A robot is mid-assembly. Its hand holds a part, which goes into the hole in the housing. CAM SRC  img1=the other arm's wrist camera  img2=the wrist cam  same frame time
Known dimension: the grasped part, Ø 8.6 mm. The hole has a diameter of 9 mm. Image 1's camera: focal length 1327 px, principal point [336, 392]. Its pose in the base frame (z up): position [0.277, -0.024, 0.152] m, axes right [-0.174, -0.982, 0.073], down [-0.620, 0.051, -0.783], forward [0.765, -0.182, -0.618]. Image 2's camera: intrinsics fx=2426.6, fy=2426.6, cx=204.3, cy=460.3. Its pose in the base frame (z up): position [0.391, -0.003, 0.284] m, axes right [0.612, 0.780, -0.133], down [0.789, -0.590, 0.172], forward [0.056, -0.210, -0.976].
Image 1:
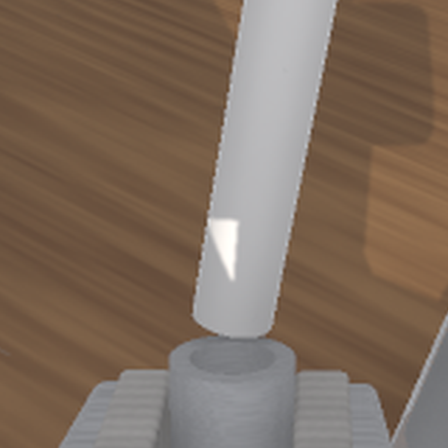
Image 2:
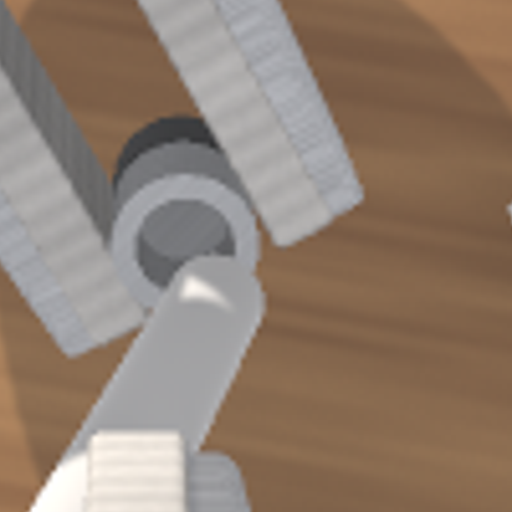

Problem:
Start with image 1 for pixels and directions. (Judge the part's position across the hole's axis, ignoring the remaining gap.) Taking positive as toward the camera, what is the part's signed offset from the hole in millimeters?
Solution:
-5 mm

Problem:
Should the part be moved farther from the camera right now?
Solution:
No
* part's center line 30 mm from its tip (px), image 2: [153, 416]
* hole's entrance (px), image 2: [185, 247]
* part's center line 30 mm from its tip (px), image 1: [282, 44]
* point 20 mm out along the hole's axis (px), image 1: [231, 170]
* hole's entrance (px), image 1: [232, 357]
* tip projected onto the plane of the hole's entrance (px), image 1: [232, 339]
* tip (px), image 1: [232, 318]

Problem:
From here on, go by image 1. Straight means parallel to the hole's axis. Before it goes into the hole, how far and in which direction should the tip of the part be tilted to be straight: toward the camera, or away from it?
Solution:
6° toward the camera

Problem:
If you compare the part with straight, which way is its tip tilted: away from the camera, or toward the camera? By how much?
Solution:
Away from the camera, 6 degrees
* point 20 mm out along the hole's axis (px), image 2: [189, 316]

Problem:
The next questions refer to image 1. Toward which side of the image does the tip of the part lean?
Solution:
Left

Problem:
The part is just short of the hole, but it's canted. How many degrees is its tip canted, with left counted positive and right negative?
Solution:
+9°
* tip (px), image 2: [216, 301]
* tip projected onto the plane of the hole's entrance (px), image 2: [215, 292]

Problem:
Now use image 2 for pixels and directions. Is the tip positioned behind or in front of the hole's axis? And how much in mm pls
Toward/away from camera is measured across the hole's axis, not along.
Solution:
behind, 4 mm

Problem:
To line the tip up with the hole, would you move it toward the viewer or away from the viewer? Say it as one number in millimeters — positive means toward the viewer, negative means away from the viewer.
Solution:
4
